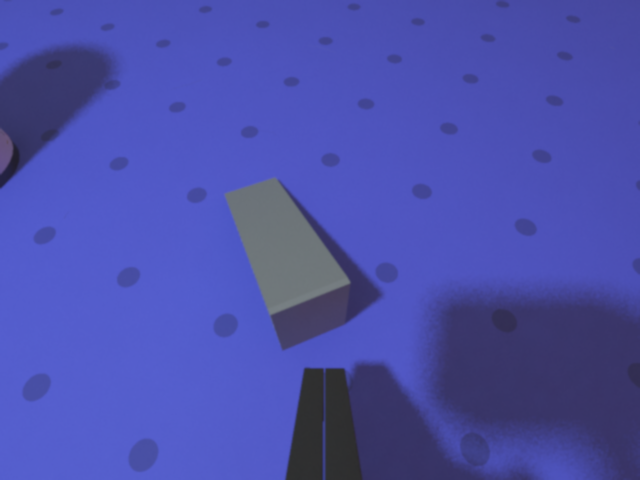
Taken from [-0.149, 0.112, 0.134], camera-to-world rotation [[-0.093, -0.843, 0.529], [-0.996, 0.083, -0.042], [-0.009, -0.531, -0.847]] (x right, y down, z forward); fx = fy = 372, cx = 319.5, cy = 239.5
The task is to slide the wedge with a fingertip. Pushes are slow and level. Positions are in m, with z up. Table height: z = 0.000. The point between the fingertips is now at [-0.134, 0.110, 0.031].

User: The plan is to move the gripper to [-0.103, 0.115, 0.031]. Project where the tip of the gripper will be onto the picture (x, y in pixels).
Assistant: [296, 295]

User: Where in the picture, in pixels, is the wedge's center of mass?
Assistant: [285, 261]

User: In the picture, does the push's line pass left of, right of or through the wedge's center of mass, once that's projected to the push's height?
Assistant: Through it

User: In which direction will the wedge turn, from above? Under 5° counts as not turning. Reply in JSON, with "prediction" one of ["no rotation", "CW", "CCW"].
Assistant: {"prediction": "no rotation"}

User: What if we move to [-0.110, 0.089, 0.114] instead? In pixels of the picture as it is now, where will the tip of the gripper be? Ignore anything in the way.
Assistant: [503, 12]

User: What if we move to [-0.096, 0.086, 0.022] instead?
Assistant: [384, 279]

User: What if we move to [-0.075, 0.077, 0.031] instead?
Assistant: [402, 211]
